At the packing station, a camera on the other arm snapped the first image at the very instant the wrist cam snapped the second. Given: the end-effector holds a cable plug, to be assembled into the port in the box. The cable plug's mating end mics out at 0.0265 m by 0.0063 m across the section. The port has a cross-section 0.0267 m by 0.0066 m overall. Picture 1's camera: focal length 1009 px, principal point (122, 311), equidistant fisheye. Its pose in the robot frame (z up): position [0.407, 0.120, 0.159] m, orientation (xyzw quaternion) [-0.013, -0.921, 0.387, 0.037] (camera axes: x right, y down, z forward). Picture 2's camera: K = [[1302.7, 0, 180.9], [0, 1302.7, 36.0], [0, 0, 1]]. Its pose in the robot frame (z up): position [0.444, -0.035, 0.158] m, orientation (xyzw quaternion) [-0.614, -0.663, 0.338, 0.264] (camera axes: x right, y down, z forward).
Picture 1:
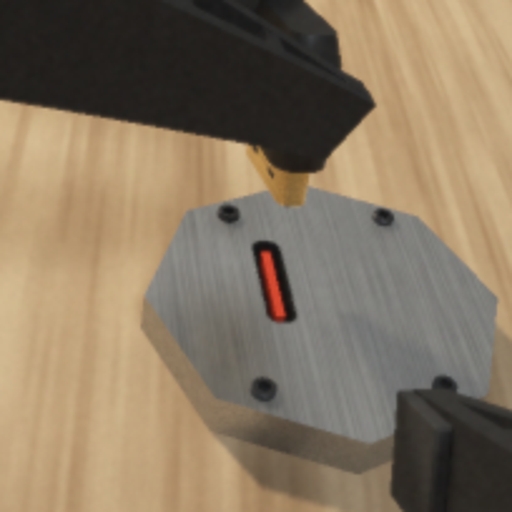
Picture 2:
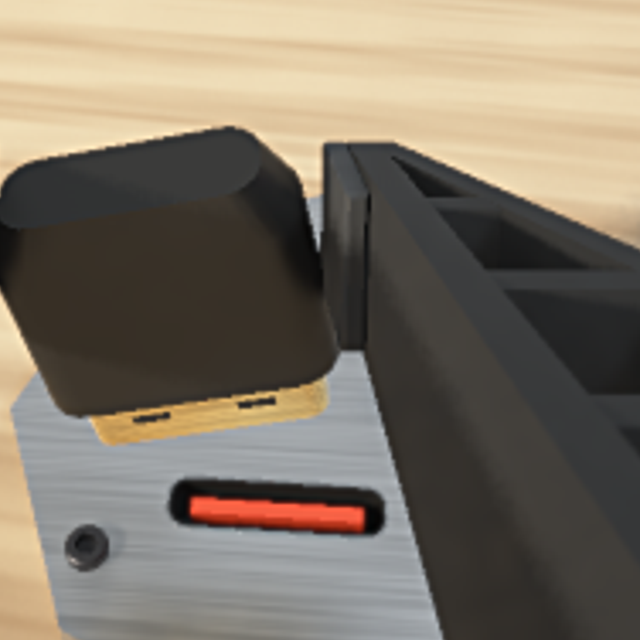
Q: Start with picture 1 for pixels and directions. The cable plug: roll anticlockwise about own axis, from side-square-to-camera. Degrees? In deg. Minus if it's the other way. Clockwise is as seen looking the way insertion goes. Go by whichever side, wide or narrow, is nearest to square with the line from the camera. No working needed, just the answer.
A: 21
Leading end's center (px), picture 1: (274, 177)
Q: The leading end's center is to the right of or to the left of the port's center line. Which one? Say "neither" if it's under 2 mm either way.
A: Left
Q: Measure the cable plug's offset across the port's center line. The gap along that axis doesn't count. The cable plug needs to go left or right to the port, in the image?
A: Right
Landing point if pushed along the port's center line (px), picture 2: (221, 522)
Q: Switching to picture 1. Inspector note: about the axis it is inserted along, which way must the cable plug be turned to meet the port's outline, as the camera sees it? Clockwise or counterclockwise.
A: clockwise
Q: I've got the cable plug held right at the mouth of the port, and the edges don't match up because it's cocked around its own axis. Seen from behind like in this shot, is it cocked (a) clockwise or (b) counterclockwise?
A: b
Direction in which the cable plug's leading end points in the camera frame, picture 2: [0.24, 0.77, 0.59]
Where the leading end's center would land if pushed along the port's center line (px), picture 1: (258, 260)
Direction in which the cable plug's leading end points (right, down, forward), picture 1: [-0.06, 0.82, 0.56]
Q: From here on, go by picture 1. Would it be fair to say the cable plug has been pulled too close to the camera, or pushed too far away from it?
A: pushed
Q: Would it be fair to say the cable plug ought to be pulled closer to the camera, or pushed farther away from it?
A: pulled
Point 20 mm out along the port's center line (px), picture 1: (288, 210)
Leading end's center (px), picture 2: (211, 408)
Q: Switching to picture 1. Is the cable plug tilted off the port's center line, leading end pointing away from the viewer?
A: No
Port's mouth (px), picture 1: (273, 280)
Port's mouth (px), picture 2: (276, 506)
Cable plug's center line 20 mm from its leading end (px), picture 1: (287, 90)
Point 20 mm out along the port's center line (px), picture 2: (272, 411)
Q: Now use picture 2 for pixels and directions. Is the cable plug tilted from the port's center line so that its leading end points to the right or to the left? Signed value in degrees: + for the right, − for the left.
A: 10
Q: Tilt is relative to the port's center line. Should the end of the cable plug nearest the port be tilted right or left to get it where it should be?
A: left
